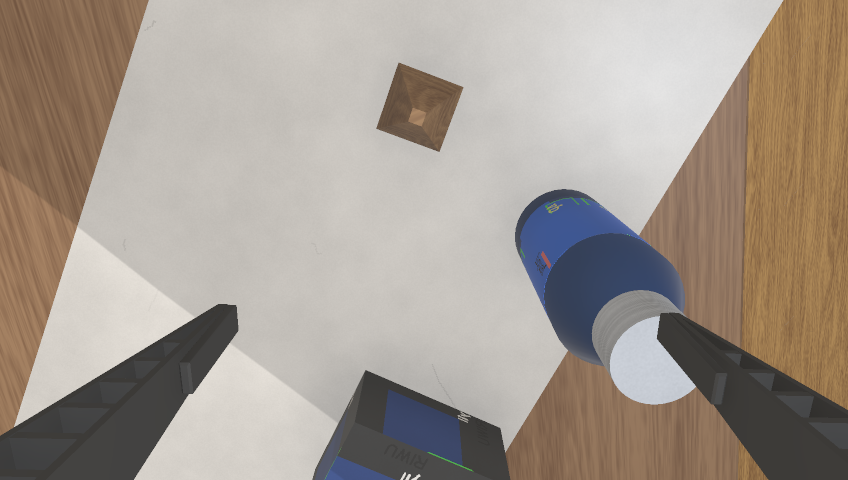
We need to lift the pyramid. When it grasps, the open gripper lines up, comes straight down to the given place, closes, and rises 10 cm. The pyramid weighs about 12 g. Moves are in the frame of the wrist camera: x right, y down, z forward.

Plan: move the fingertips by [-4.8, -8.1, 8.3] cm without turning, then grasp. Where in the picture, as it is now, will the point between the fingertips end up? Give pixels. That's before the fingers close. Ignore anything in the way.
[321, 94]

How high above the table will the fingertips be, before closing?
3.3 cm

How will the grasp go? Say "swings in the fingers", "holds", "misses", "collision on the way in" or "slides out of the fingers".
holds

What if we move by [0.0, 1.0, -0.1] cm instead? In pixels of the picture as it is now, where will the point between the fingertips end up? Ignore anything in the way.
[447, 358]

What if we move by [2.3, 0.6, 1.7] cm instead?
[523, 333]

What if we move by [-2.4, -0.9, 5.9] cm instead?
[375, 274]

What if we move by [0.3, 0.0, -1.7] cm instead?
[465, 332]
